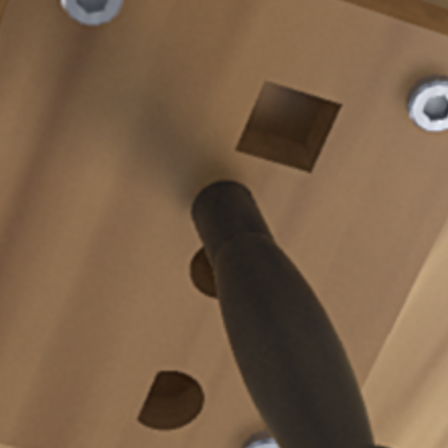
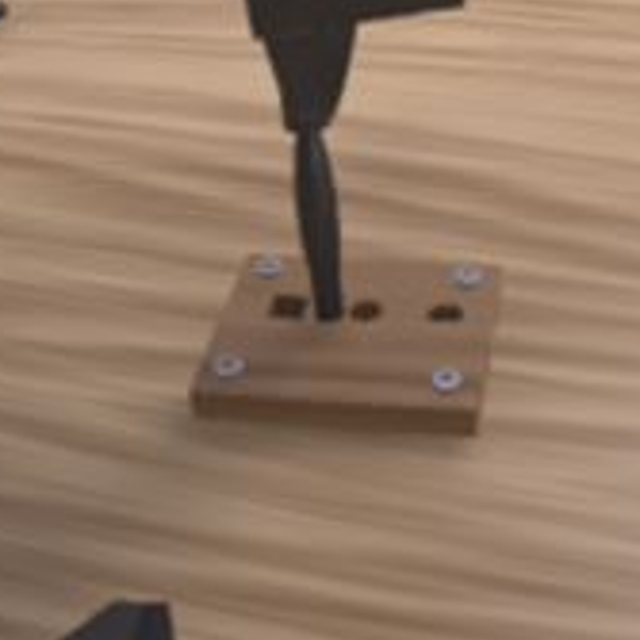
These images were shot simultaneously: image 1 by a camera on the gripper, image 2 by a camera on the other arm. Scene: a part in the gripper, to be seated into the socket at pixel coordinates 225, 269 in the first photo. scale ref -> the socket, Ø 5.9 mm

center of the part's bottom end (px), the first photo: (222,206)
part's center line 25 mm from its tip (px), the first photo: (309,398)
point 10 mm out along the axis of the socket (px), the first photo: (234,341)
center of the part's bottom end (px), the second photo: (330,315)
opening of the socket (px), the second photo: (365,311)
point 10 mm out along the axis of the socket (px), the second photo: (361,264)
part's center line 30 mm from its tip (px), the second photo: (310,153)
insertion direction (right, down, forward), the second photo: [0.02, 0.81, 0.59]
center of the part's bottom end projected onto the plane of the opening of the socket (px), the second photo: (330,318)
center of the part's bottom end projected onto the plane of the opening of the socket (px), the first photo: (221,203)
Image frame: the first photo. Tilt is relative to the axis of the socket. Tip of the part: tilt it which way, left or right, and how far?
9° to the right
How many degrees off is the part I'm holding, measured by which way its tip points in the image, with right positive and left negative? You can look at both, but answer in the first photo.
-9°
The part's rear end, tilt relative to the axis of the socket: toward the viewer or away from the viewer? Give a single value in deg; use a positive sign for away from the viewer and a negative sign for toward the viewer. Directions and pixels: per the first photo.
2
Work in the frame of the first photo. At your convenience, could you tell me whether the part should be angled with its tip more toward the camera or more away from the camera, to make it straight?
Away
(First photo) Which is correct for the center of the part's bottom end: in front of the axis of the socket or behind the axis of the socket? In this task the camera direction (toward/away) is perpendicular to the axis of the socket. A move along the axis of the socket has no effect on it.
in front
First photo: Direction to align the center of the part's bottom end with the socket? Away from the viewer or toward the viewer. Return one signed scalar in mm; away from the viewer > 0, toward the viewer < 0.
6.3
